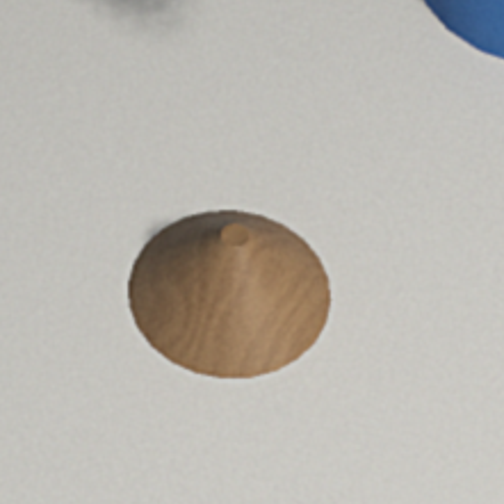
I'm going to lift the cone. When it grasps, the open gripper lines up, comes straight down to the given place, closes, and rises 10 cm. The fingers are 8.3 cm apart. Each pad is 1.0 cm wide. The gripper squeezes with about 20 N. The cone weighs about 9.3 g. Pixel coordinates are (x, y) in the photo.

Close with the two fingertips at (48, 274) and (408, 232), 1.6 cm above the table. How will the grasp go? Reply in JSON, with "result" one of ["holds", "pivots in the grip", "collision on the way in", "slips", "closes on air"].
{"result": "slips"}
